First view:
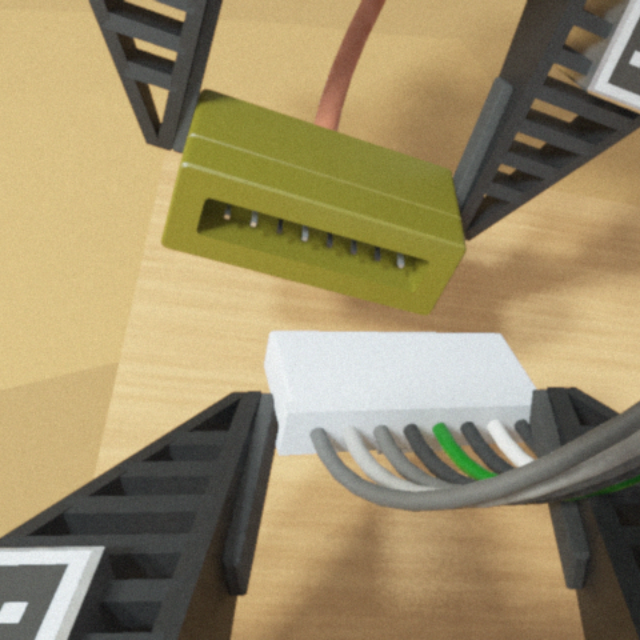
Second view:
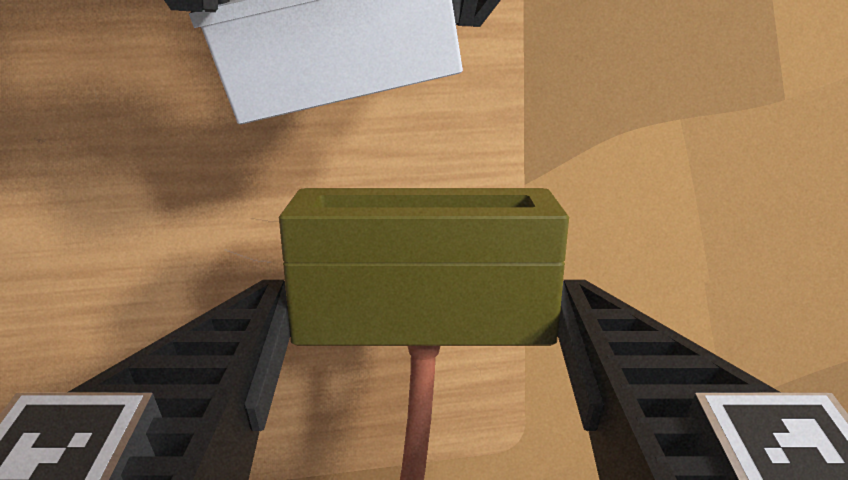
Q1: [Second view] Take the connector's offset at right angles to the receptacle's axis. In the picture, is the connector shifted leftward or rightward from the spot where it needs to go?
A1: It's shifted leftward.

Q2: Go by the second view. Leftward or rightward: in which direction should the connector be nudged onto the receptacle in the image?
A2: Rightward

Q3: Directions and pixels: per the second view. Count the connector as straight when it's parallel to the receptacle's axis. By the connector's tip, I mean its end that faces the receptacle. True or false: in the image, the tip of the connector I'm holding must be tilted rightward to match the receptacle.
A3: False

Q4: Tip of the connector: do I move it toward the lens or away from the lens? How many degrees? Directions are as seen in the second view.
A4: Toward the lens, 9.7°

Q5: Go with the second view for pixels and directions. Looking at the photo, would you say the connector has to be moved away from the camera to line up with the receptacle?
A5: No

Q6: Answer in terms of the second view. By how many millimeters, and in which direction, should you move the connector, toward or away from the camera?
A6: 2.0 mm toward the camera
